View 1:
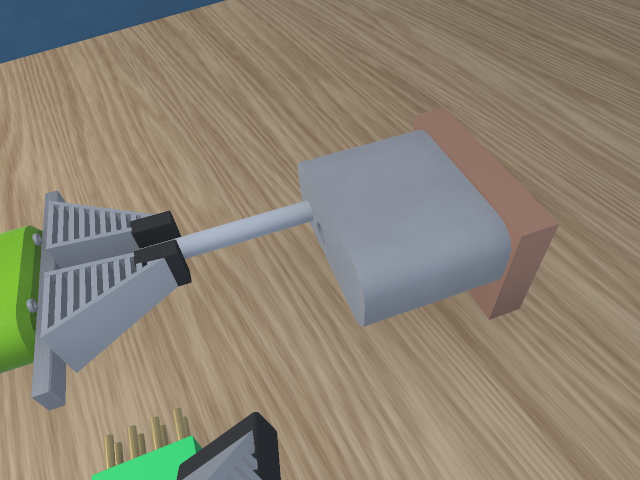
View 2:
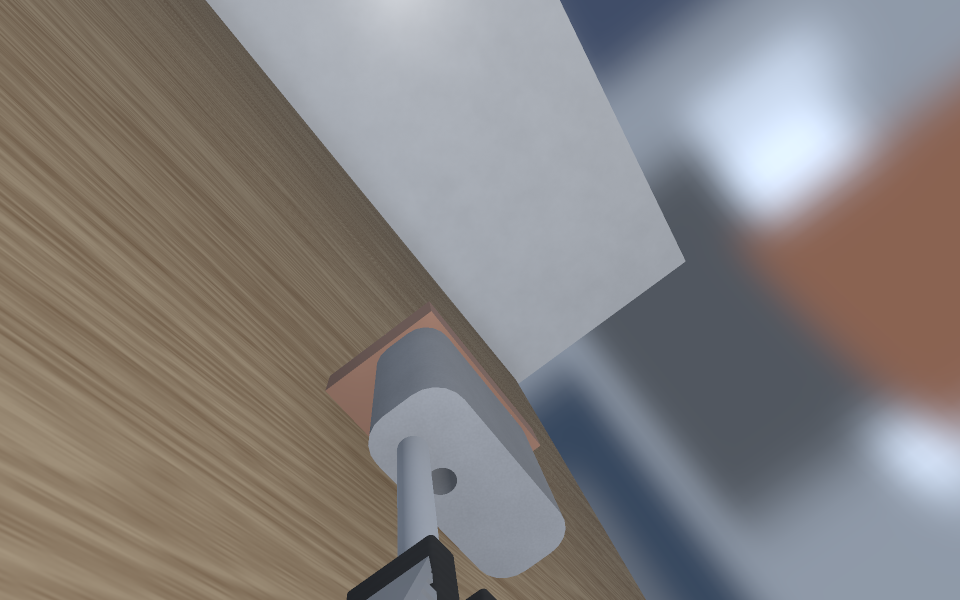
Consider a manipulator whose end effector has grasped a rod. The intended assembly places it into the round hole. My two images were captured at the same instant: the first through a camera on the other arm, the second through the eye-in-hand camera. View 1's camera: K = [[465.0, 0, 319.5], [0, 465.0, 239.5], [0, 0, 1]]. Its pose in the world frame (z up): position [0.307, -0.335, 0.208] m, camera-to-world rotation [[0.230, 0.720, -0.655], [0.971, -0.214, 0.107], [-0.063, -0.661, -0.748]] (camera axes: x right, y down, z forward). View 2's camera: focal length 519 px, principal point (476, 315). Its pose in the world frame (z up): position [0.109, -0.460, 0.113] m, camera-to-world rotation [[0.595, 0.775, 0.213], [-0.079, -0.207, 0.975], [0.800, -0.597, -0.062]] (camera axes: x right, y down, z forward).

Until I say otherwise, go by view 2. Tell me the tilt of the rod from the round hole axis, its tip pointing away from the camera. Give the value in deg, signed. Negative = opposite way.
0
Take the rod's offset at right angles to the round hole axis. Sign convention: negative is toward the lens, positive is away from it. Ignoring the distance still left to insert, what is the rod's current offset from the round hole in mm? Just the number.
-12
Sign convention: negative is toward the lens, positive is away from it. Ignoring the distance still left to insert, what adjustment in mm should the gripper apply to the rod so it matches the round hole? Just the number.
12
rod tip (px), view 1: (309, 210)
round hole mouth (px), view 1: (321, 233)
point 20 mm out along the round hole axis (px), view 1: (275, 247)
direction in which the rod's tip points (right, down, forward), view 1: [0.94, -0.29, 0.18]
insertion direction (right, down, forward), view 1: [0.94, -0.29, 0.17]
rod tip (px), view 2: (412, 449)
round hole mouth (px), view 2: (441, 481)
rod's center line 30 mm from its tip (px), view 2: (416, 515)
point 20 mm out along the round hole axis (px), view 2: (447, 524)
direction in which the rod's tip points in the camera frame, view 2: [-0.15, -0.29, 0.95]
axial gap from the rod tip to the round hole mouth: 0 mm
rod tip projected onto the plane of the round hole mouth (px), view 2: (412, 449)
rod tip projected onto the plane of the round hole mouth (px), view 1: (310, 210)
